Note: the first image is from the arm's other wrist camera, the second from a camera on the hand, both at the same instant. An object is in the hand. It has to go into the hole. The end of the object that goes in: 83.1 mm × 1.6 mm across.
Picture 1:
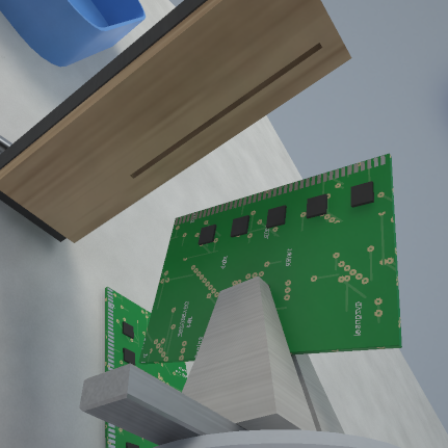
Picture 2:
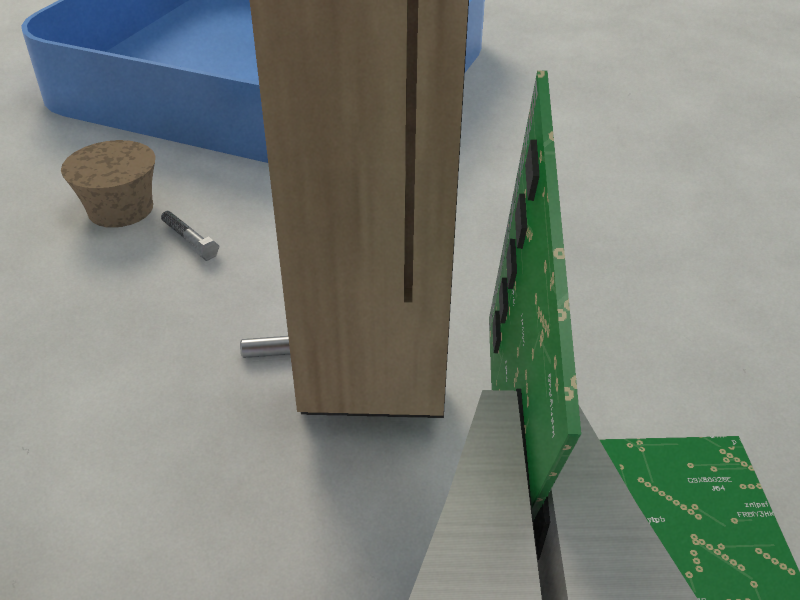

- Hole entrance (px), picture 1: (217, 117)
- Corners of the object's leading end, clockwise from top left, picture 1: (179, 216), (382, 154), (384, 158), (181, 218)
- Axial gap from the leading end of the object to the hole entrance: 26 mm

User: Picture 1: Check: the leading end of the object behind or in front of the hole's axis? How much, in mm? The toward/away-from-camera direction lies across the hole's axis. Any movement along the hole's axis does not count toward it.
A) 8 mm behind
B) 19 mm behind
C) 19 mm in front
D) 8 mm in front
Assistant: B

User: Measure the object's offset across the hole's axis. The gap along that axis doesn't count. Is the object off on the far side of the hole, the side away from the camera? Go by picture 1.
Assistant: Yes
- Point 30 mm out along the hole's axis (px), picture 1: (229, 165)
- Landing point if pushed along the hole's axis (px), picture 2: (502, 154)
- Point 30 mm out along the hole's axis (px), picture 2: (407, 242)
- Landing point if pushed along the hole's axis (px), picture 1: (254, 149)
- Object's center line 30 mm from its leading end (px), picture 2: (519, 356)
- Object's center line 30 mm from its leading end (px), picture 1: (258, 264)
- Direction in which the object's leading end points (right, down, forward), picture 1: [0.20, -0.82, 0.54]
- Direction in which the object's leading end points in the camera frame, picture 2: [0.02, -0.87, 0.49]

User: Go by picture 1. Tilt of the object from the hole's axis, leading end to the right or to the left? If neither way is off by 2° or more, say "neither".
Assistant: Right

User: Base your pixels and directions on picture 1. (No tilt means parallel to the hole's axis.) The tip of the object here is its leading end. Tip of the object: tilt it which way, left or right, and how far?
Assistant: 19° to the left
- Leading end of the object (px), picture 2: (511, 221)

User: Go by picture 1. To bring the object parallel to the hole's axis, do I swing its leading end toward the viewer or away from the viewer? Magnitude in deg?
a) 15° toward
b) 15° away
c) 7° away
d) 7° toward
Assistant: c
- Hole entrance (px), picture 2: (410, 163)
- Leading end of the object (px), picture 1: (267, 191)
